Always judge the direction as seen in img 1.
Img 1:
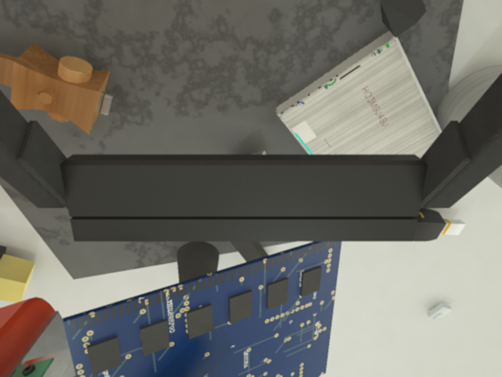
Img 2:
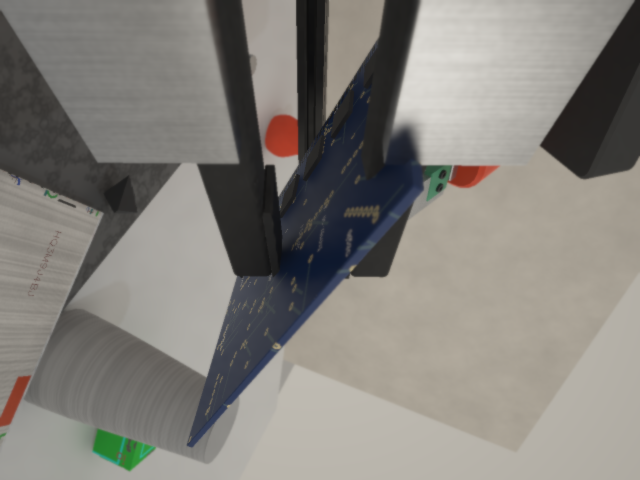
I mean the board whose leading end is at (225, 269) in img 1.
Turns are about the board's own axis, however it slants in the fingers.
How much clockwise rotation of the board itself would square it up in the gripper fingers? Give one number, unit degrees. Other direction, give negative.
28
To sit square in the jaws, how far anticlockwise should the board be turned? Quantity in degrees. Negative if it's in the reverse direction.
-28
